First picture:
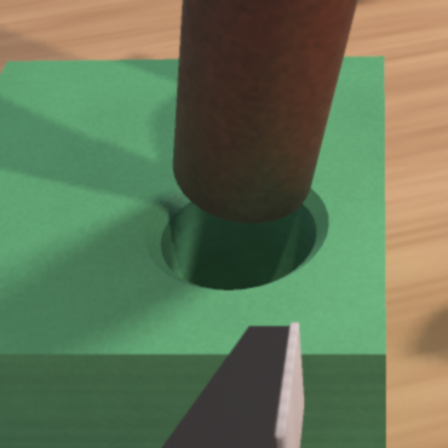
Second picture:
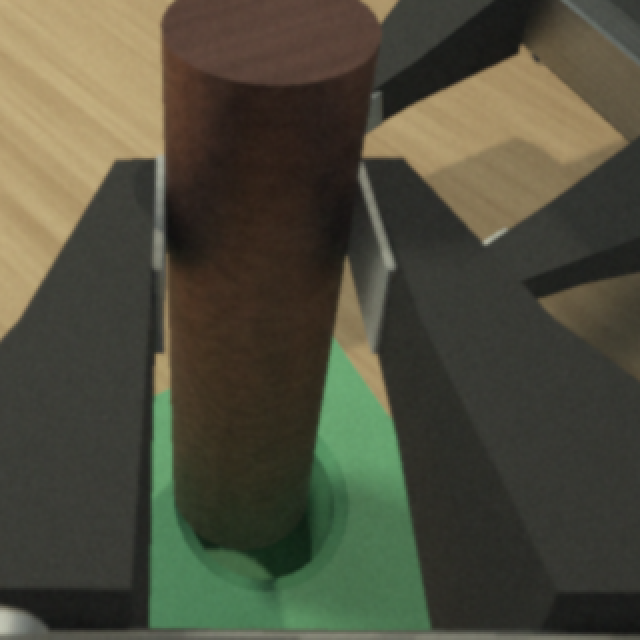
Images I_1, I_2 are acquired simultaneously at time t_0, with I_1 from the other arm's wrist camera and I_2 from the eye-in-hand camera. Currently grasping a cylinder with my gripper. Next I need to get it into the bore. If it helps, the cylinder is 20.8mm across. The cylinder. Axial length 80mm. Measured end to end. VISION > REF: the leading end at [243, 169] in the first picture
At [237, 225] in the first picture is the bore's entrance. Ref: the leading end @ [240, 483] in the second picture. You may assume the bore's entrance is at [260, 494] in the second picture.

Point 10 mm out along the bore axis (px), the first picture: [228, 173]
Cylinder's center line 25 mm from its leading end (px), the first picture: [264, 31]
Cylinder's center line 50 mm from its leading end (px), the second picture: [255, 252]
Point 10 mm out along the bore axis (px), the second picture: [265, 477]
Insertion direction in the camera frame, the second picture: [0.03, 0.58, 0.81]
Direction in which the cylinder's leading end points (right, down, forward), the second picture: [0.02, 0.78, 0.62]
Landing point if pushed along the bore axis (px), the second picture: [237, 496]
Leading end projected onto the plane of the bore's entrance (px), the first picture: [249, 210]
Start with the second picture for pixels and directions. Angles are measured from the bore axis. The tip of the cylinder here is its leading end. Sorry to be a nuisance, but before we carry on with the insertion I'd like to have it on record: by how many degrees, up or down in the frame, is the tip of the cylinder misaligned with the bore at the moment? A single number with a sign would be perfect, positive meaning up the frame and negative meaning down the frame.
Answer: -16°
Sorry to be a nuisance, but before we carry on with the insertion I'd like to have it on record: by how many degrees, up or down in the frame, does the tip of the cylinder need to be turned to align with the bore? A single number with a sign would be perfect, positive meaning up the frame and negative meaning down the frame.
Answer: +16°
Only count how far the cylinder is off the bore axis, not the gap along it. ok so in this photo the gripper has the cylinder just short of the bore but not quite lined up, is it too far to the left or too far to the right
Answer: too far to the left
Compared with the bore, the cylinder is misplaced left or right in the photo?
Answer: Left
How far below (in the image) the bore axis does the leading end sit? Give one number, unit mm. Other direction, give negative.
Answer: 0.2
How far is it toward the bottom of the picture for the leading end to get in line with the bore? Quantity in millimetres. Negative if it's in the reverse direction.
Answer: -0.2
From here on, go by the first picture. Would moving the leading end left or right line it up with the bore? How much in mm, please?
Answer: Left, 2.2 mm
